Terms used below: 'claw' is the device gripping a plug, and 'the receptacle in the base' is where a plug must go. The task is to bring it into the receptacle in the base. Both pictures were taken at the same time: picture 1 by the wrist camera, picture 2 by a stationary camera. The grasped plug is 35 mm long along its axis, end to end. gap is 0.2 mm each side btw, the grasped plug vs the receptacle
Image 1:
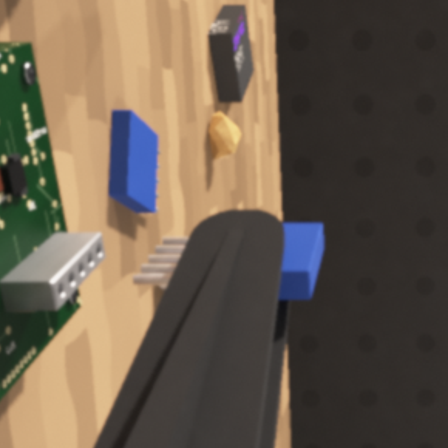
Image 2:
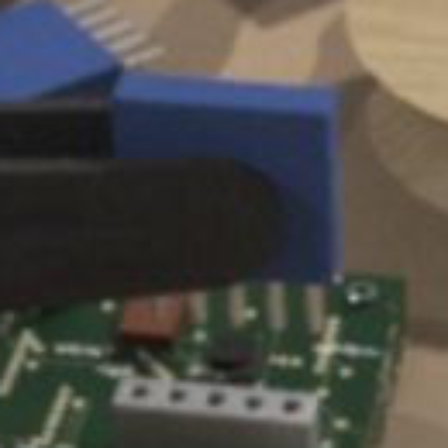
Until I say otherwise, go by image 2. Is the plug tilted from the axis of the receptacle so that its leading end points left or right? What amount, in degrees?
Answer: 0°
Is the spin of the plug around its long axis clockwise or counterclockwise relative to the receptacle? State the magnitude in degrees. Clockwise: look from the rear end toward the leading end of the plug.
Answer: 0°
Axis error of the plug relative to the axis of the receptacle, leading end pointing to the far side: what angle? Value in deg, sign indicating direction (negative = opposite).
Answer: 0
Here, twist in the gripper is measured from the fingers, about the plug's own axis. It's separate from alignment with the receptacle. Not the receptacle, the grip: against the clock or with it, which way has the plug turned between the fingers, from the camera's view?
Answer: with
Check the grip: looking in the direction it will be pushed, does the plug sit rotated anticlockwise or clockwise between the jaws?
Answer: It sits rotated clockwise between the jaws.
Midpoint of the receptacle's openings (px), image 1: [81, 269]
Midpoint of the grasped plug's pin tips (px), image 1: [149, 259]
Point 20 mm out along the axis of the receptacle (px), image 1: [179, 268]
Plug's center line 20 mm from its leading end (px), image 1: [245, 259]
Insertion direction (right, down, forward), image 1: [-1.00, 0.01, -0.01]
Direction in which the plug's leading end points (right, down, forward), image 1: [-1.00, 0.01, -0.01]
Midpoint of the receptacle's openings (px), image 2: [214, 398]
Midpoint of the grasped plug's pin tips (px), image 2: [237, 321]
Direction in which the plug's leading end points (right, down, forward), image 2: [0.02, 0.77, 0.64]
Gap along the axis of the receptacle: 12.8 mm
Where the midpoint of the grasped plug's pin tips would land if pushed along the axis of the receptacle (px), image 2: [241, 398]
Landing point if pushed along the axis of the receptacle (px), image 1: [87, 259]
